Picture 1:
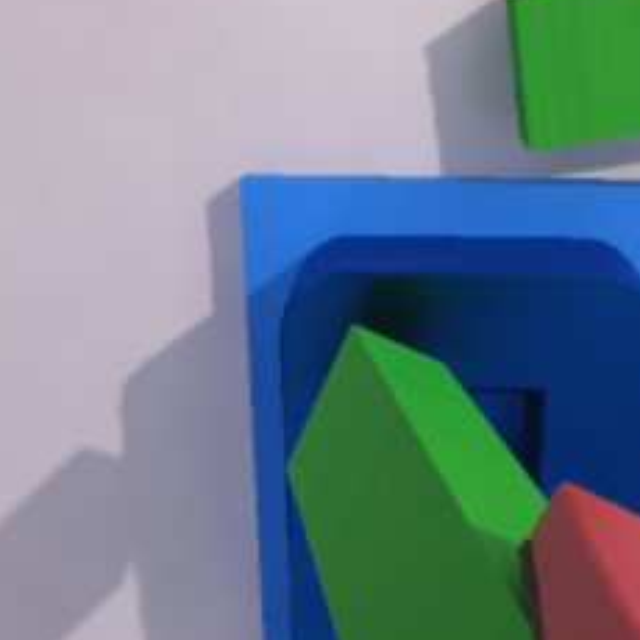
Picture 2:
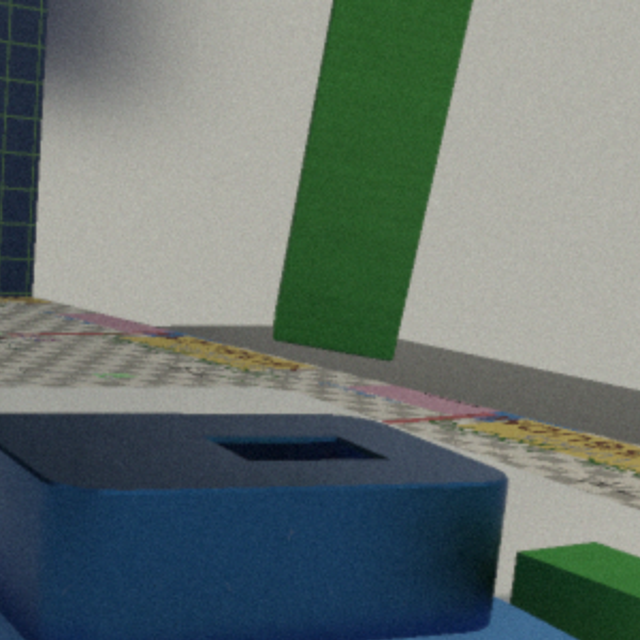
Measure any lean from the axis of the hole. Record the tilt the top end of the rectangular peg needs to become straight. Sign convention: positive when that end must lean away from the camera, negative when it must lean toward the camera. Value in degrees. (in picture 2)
10°
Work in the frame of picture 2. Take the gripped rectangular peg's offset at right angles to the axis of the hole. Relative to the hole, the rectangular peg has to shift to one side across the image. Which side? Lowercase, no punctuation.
left
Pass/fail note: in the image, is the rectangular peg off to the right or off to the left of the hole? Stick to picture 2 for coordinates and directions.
Off to the right
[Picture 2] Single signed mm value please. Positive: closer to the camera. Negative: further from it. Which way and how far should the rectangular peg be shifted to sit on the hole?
24.5
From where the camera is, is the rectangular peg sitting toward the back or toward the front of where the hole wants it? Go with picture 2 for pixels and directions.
back
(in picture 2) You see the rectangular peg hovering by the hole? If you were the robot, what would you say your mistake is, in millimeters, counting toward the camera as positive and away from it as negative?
-24.5 mm
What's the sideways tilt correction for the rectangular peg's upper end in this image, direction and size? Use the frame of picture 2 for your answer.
Left, 6°
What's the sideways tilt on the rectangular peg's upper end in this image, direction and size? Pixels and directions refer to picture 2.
Right, 6°
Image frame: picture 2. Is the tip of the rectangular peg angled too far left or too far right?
Too far left
